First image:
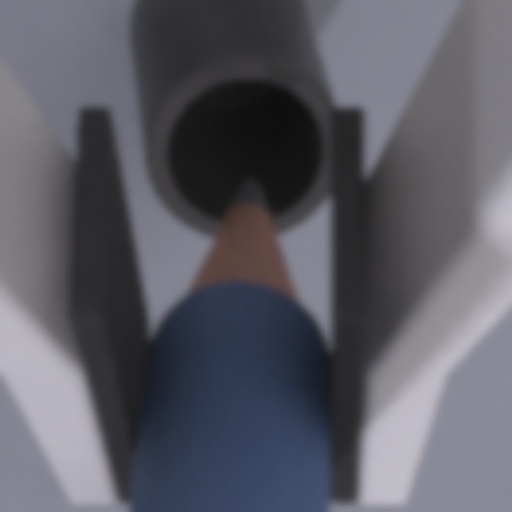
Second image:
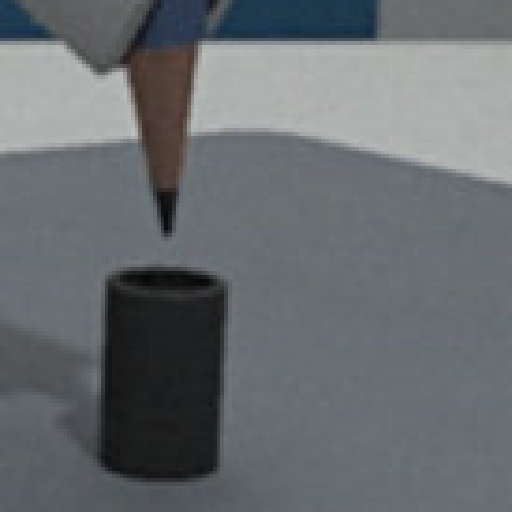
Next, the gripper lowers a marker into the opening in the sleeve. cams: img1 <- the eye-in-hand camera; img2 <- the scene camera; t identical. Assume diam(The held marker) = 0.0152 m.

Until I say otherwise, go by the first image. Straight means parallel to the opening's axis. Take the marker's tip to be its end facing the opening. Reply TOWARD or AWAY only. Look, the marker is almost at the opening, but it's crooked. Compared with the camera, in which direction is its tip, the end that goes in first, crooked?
AWAY
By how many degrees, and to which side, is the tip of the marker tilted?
7° to the right
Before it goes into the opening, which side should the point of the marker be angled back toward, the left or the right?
It should be angled back toward the left.
